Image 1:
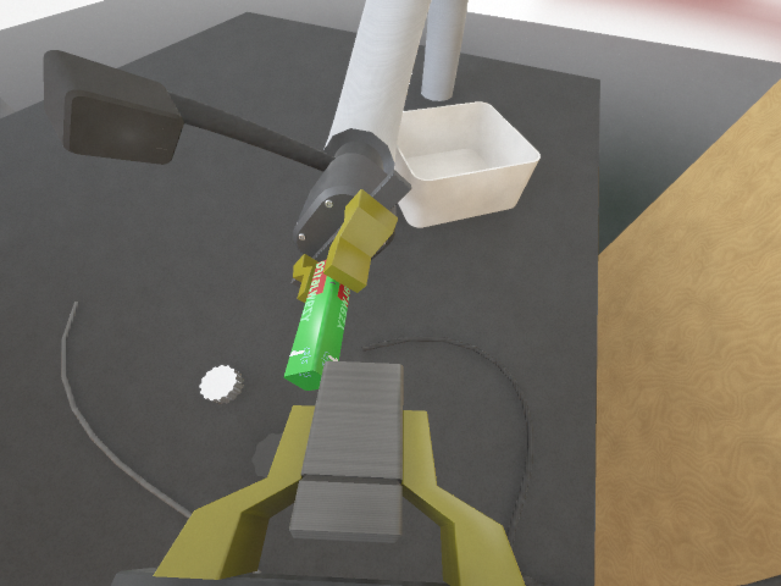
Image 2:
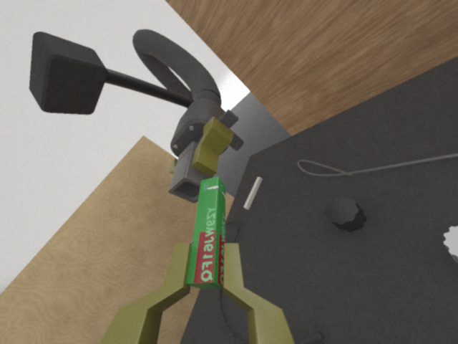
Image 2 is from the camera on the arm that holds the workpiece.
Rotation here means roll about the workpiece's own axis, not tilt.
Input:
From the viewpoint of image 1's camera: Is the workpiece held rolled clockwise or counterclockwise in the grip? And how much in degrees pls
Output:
Clockwise, 22.4°
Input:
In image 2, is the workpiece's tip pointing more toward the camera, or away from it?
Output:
Away
